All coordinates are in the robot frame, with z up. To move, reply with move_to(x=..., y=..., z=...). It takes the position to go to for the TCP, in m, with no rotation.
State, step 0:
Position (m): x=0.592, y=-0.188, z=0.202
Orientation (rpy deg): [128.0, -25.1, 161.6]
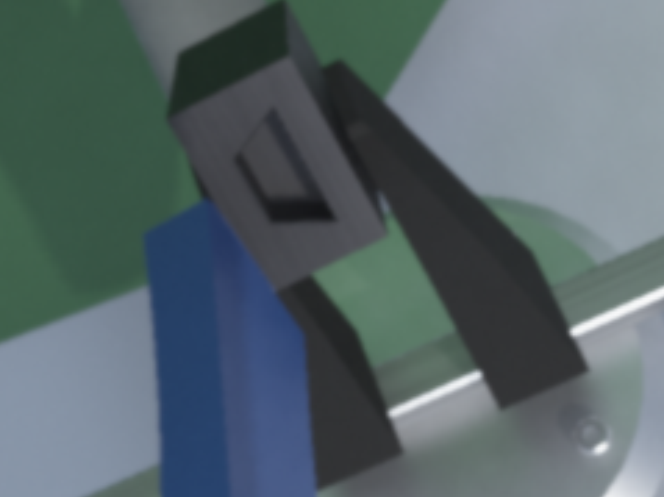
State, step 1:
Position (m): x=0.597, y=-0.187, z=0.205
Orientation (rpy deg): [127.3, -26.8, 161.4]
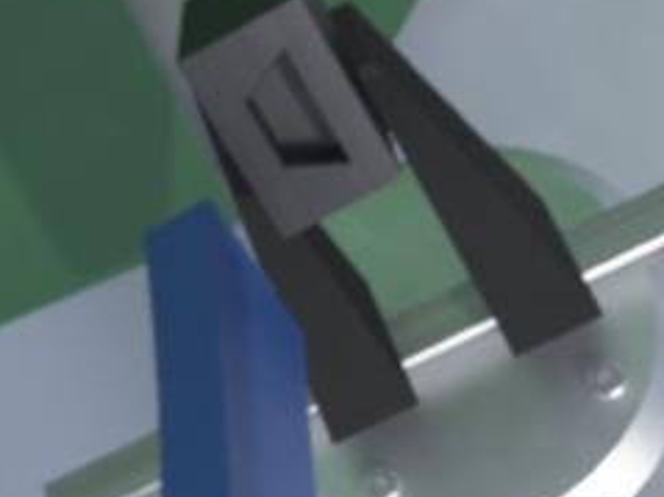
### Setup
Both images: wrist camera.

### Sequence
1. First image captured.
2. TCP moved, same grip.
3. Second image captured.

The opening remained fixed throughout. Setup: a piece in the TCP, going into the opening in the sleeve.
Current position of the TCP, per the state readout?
x=0.597, y=-0.187, z=0.205

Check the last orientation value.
[127.3, -26.8, 161.4]
